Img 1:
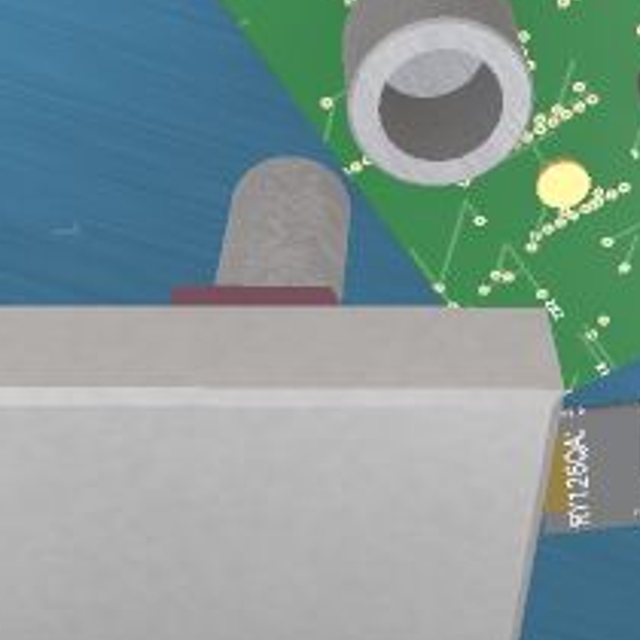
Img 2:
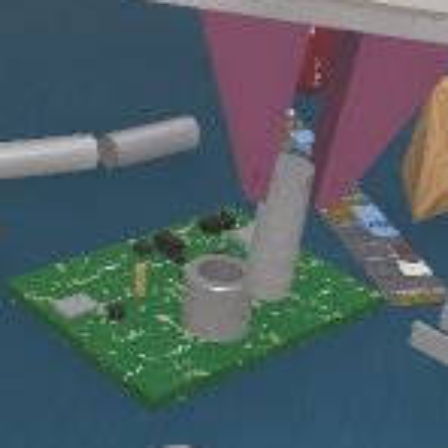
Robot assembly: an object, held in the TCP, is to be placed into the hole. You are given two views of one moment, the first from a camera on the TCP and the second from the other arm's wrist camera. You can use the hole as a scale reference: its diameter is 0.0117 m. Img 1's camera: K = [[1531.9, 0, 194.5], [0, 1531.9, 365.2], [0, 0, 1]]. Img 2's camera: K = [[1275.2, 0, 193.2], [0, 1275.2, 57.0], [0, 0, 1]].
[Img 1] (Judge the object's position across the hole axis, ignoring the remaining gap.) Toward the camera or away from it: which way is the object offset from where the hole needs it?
Away
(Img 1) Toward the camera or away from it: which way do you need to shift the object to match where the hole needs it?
Toward
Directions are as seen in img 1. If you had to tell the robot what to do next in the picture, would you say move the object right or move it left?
I'd say move it right.
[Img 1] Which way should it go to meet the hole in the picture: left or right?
Right
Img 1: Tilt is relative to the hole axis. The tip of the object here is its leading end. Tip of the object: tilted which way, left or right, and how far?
5.1° to the right
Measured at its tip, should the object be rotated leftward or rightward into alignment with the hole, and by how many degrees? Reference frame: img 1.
Leftward, 5.1°
